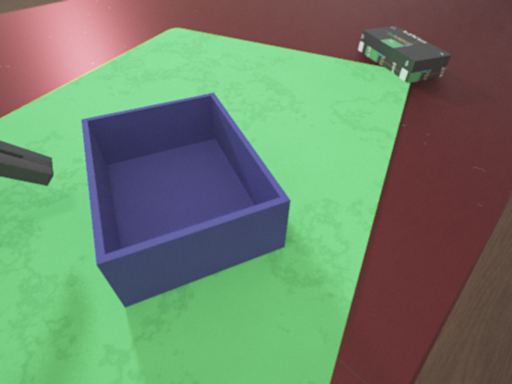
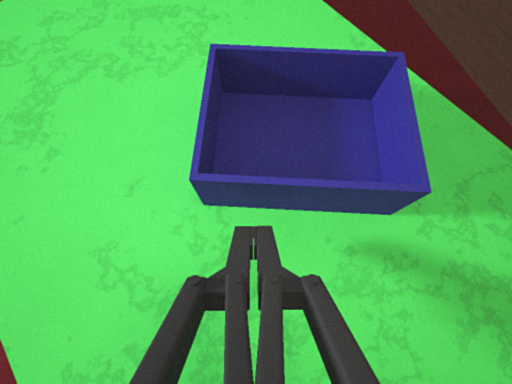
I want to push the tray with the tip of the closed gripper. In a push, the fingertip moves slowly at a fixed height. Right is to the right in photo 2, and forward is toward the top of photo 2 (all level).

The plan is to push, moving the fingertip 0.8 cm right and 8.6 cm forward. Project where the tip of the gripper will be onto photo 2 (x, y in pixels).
(266, 99)

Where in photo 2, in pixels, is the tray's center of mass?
(300, 135)

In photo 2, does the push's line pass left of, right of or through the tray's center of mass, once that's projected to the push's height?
Left of it

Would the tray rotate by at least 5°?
Yes

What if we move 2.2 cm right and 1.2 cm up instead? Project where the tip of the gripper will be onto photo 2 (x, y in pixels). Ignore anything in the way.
(298, 227)
